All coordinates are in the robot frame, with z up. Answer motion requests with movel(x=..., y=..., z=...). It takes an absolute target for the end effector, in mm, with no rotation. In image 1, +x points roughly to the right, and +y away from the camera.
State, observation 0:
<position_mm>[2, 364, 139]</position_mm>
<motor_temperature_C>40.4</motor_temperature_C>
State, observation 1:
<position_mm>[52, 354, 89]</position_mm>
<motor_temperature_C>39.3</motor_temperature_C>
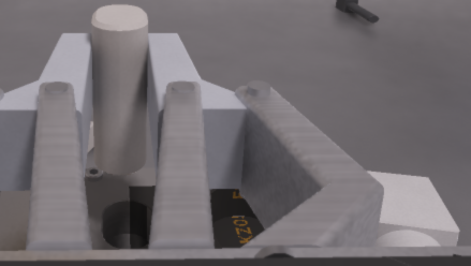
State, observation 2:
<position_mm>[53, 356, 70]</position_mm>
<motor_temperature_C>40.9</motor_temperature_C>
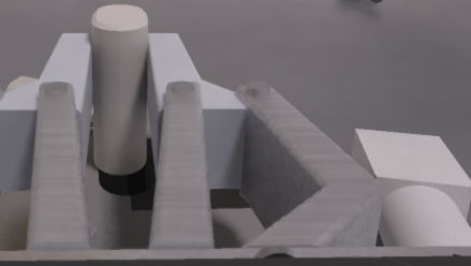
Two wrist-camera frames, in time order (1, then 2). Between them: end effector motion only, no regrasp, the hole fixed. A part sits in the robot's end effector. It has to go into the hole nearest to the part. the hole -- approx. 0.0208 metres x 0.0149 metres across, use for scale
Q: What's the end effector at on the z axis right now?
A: 70
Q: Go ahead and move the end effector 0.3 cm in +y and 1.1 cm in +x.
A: movel(x=64, y=359, z=70)
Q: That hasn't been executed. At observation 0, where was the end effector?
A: [2, 364, 139]
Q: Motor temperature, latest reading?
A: 40.9 C
